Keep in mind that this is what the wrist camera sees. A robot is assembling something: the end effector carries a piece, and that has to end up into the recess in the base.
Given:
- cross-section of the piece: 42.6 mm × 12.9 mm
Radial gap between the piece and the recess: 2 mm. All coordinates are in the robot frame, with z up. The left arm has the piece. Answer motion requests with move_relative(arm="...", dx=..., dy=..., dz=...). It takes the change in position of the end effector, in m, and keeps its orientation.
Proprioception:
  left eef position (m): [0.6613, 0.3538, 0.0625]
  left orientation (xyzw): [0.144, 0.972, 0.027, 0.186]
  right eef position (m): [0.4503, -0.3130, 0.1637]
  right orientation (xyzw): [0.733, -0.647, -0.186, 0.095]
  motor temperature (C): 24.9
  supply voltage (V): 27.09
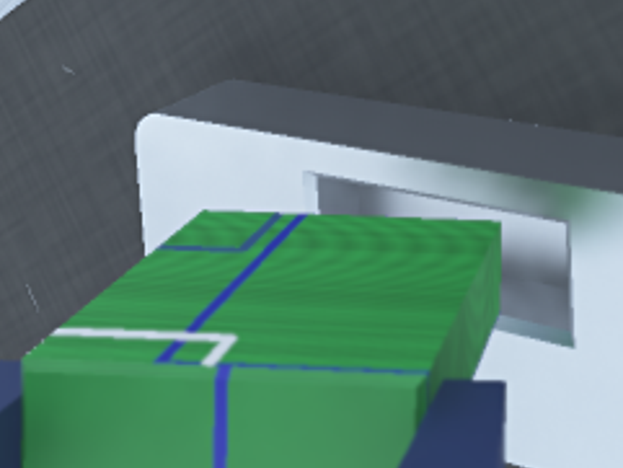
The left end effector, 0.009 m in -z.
move_relative(arm="left", dx=0.0000, dy=0.0000, dz=-0.0090)
